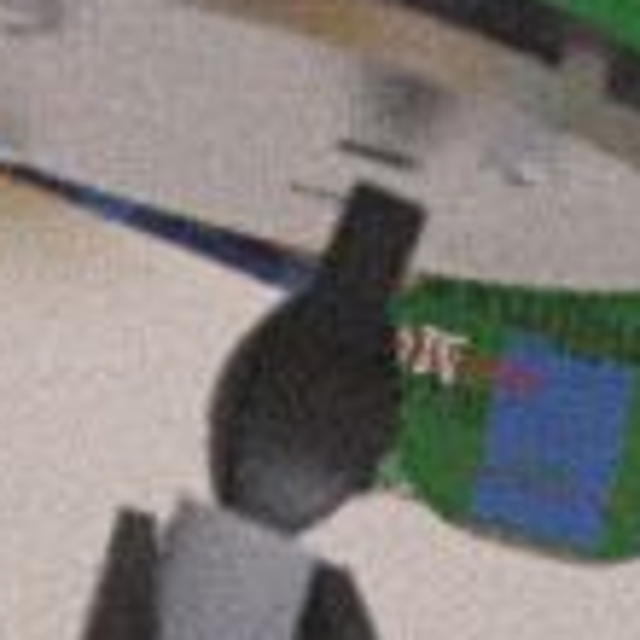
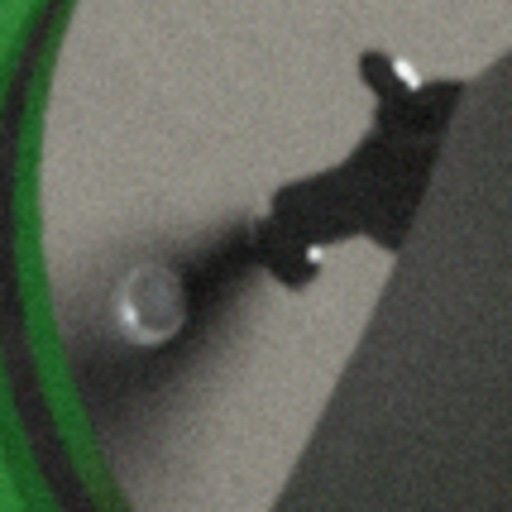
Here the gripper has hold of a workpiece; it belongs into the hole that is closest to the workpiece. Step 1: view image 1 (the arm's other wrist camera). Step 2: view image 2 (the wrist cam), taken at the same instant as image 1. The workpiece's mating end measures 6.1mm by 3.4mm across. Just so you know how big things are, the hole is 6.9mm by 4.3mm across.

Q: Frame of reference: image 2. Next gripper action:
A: Swing the workpiece's tail end 8 degrees toward the top of the picture and 4 degrees to the near side, pivoting on its tip. Roll it 6 degrees counterclockwise, as seen from its tail end. Move the workpiece 2 mm toward the bottom of the picture. Then push it straight in.
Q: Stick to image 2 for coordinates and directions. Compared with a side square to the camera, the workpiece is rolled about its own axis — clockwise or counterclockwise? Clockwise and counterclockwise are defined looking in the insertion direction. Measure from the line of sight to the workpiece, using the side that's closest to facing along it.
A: counterclockwise
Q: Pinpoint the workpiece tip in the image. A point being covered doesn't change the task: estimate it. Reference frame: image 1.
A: (392, 196)
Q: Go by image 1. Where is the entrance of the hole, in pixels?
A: (378, 155)
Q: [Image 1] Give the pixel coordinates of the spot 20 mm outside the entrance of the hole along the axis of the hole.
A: (307, 431)
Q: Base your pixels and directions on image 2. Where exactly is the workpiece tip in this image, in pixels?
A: (292, 219)
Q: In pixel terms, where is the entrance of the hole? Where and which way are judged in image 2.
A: (285, 251)
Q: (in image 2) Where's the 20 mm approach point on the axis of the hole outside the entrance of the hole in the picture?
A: (443, 165)
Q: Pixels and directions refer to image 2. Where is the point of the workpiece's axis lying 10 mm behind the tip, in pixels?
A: (381, 189)
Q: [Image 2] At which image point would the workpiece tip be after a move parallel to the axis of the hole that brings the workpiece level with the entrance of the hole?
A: (274, 229)
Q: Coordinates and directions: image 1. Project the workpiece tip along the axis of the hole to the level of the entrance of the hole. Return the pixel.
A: (400, 164)
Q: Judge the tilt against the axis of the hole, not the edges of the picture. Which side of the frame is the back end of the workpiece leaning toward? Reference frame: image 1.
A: Left
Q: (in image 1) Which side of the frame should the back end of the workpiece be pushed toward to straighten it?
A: Right
